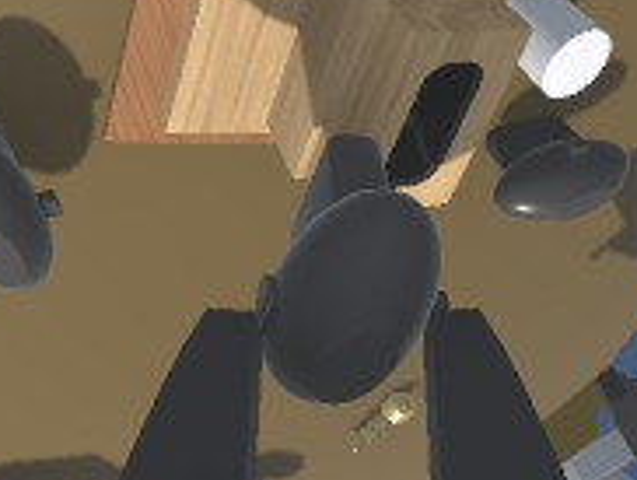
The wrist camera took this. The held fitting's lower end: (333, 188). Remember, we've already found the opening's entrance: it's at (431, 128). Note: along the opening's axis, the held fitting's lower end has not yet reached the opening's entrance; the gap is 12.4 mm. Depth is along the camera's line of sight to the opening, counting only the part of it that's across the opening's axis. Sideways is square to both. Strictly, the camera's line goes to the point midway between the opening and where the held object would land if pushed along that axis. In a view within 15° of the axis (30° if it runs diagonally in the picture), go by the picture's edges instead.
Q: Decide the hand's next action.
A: Tilt the held fitting's tail end 16 degrees right and 9 degrees away from the camera, pivoting on its leading end. Turn it 2 degrees clockwise, as seen from its tail end. Shift the held fitting 18.7 mm right and 16.3 mm away from the camera. Then slide it straight in.
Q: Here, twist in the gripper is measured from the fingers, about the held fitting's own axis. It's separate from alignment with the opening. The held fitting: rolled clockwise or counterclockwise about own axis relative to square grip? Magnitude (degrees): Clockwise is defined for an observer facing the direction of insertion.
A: 16 degrees clockwise
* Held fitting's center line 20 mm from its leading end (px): (345, 293)
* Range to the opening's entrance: 14.6 cm
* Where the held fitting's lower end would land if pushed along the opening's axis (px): (304, 135)
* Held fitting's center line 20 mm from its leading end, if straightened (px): (389, 286)
